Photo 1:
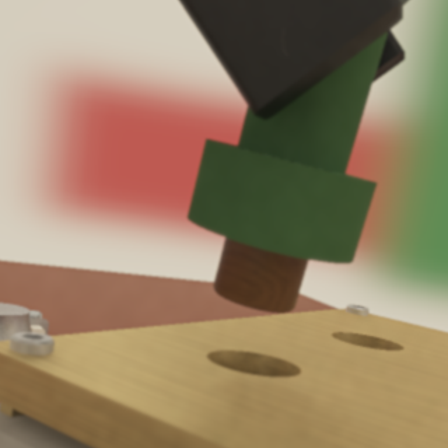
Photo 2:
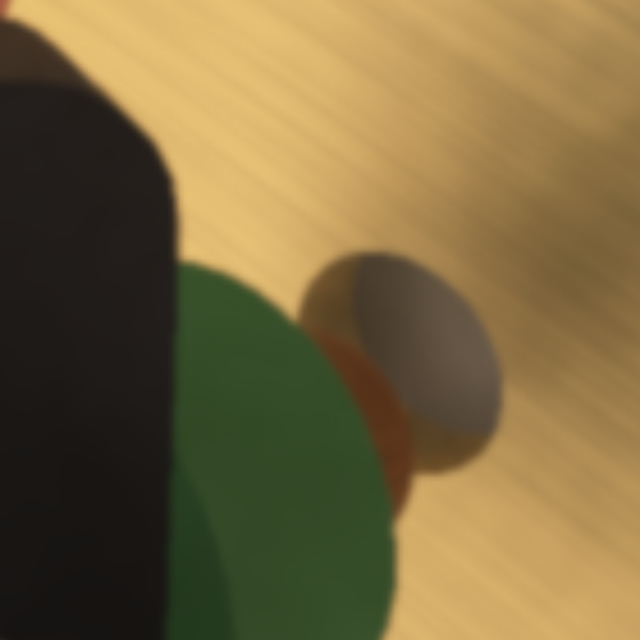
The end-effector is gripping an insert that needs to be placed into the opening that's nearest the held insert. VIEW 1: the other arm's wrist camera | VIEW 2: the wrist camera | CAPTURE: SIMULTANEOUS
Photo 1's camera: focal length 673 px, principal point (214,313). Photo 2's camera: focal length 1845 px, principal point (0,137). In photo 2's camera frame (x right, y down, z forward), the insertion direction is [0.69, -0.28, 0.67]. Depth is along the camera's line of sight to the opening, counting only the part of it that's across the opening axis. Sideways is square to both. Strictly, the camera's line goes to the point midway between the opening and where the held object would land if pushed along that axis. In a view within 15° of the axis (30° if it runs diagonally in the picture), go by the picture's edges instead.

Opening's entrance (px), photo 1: (254,362)
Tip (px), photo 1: (253,299)
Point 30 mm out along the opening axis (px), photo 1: (283,183)
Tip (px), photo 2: (329,433)
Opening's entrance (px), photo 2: (395,364)
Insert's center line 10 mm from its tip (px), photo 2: (218,483)
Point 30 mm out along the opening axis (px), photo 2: (107,558)
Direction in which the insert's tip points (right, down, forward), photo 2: [0.77, -0.20, 0.61]
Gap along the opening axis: 11 mm
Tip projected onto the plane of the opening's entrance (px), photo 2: (419,371)
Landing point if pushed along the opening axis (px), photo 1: (243,360)

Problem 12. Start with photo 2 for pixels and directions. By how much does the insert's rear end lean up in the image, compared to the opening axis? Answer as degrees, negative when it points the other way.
7

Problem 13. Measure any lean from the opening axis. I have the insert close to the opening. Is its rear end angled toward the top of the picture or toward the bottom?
Top

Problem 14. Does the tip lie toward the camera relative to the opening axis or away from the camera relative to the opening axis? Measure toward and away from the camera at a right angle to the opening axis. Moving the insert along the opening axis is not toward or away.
Toward

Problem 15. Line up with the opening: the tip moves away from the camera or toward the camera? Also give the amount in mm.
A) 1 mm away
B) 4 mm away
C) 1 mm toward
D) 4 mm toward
A

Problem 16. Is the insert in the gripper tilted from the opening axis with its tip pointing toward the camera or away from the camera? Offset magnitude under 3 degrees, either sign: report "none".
none

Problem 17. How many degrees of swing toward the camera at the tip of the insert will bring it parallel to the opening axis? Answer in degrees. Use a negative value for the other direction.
-2

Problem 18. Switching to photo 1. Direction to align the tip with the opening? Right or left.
Right
